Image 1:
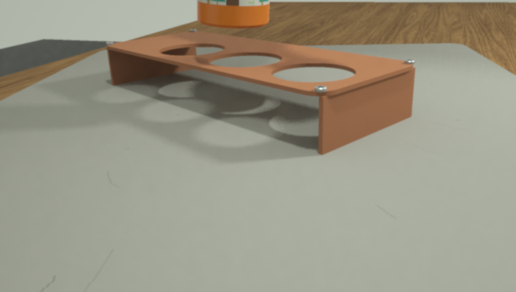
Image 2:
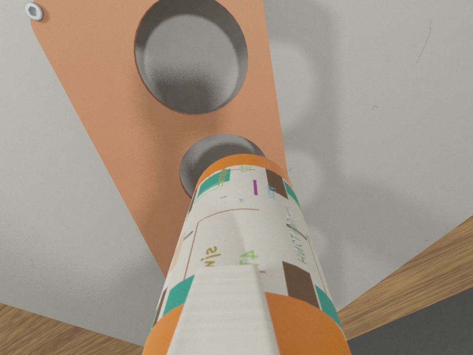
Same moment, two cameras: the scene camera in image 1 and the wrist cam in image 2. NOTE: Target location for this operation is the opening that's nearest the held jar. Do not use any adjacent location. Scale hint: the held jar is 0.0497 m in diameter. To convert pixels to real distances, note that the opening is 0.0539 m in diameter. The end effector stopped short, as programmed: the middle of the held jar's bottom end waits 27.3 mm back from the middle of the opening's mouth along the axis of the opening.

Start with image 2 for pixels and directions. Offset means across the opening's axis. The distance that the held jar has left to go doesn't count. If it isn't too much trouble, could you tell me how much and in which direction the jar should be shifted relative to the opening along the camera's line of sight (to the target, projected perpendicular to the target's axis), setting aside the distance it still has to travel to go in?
2 mm away from the camera
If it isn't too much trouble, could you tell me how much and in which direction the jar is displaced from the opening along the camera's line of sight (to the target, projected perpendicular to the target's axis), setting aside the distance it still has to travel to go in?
2 mm toward the camera
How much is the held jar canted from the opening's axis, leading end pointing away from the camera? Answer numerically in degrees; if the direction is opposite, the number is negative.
+4
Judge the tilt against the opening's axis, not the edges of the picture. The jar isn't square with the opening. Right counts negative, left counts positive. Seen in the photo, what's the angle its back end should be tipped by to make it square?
-3°
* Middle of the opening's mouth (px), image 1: (245, 59)
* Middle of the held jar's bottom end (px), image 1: (232, 22)
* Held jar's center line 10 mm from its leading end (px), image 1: (233, 7)
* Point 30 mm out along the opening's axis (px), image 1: (243, 17)
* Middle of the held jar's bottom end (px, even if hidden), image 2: (244, 197)
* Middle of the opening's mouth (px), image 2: (224, 176)
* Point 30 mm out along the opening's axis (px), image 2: (224, 206)
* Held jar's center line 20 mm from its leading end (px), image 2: (244, 221)
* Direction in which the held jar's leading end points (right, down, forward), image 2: [0.01, -0.45, 0.89]
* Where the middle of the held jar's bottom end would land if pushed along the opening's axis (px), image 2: (241, 171)
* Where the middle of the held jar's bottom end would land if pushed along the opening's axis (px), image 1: (234, 61)
